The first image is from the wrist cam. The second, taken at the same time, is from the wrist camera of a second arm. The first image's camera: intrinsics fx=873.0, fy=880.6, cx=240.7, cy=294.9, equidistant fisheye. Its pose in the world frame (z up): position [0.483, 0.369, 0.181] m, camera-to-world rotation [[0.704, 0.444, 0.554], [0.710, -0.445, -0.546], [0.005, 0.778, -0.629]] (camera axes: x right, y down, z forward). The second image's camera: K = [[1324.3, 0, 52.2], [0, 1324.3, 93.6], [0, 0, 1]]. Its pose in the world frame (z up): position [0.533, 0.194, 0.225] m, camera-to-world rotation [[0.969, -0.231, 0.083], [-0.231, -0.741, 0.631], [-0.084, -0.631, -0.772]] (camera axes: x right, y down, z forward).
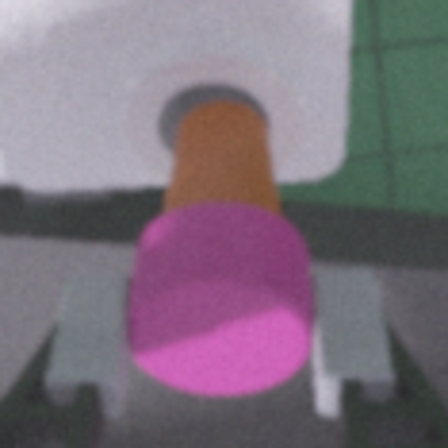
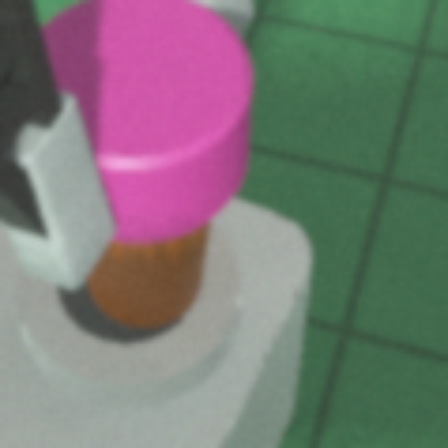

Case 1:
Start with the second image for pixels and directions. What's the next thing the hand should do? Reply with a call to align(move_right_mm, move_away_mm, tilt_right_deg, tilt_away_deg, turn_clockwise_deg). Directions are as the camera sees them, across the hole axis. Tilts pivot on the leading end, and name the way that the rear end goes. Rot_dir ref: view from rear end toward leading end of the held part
align(-2.7, -0.3, 0, 0, 0)
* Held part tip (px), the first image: (223, 136)
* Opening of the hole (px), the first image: (213, 127)
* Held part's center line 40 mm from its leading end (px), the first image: (220, 309)
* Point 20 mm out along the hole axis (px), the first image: (211, 205)
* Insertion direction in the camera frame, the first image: [0.00, -0.78, 0.63]
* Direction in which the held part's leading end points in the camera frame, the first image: [0.00, -0.78, 0.63]
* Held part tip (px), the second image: (145, 276)
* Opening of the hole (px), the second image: (126, 280)
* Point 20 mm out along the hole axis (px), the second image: (120, 202)
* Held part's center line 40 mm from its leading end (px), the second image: (135, 105)
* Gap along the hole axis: 0.2 mm
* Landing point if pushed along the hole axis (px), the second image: (145, 277)
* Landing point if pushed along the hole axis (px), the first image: (223, 136)

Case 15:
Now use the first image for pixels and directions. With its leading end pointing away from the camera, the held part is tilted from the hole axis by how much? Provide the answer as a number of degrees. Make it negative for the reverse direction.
0.0
